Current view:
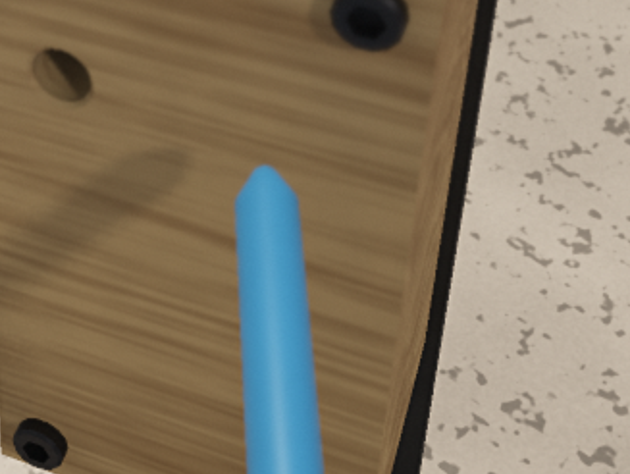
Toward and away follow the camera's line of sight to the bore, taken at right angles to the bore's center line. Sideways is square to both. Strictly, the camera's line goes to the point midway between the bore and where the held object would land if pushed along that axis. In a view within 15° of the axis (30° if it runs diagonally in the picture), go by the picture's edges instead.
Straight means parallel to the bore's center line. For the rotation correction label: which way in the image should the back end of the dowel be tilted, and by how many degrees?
Left, 21.6°

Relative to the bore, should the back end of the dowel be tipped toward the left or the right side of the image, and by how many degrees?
Toward the left side, 21.6 degrees

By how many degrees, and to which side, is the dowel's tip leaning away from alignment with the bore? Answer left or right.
21.6 degrees, left

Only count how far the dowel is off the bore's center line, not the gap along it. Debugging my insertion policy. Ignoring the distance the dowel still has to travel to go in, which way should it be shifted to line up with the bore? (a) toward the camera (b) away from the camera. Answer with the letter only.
b

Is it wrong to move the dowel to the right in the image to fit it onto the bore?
Yes

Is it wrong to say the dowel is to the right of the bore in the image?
No

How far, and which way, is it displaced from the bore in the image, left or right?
19.2 mm right
